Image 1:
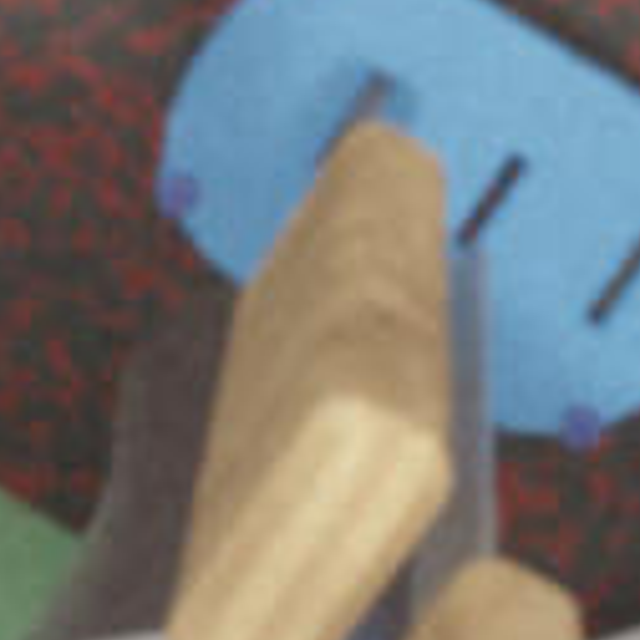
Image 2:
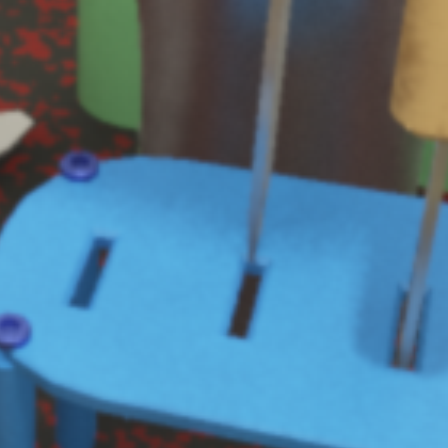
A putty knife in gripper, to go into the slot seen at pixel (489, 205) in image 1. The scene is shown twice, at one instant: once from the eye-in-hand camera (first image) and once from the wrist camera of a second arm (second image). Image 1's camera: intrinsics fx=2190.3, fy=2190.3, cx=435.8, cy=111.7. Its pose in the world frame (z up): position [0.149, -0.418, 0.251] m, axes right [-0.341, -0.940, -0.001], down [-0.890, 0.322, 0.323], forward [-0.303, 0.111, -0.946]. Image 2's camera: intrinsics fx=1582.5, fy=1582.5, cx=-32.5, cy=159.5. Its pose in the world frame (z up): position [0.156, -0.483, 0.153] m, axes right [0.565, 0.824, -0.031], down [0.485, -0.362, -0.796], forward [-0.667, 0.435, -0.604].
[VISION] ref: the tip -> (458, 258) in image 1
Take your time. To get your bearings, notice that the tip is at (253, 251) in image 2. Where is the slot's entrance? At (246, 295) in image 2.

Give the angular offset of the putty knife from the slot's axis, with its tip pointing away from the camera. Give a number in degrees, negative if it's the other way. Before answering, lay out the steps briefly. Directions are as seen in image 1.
If it were straight, the putty knife would be seen about 23° from end-on
It's seen about 24° from end-on
Its tail end leans 24 - 23 = 1° away from the camera, so its tip points toward the camera
Answer: -1
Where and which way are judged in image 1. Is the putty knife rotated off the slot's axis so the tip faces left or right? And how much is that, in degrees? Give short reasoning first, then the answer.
Tip at (458, 258)
50 mm back along its center line: (453, 513)
If it were straight, that would be at (464, 499)
The difference has a component of 11.3 px left
At about 12.42 px/mm, that's 11.3 / 12.42 = 0.9 mm
Its tail end leans asin(0.9 / 50) = 1° that way, so its tip points right
Answer: 1 deg right
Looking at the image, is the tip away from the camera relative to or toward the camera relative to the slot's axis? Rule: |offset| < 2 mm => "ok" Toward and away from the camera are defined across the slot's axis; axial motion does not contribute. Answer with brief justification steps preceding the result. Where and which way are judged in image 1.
Image 1: tip at (458, 258), slot at (489, 205)
Image 2: tip at (253, 251), slot at (246, 295)
Let g be the gap along the axis, d the offset away from image 1's camera, and s the offset to the right in image 1
s ≈ -3.4 mm
In image 1 it looks 5.2 mm out along the axis: 0.36 g + 0.93 d + 0.02 s = 5.2
In image 2 it looks 4.6 mm out along the axis: 0.75 g + 0.58 d - 0.32 s = 4.6
Solving: g = 0.4 mm, d = 5.5 mm
Answer: away
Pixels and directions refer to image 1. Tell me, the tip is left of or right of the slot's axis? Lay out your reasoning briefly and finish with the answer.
Tip at (458, 258), slot at (489, 205)
Gap along the axis ≈ 0.4 mm
Pushed straight in, it lands at (458, 257)
Its miss has a component of 33.2 px left
Scale that way ≈ 9.83 px/mm
Offset = 33.2 / 9.83 = 3.4 mm
Answer: left
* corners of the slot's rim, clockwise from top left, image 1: (512, 154), (529, 165), (467, 255), (450, 245)
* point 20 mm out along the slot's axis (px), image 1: (494, 283)
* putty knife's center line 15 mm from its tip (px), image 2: (266, 133)
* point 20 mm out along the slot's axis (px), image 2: (262, 136)
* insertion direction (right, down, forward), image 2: [0.03, 0.80, 0.60]
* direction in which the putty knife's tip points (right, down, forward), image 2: [0.02, 0.81, 0.58]
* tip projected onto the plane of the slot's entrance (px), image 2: (253, 254)
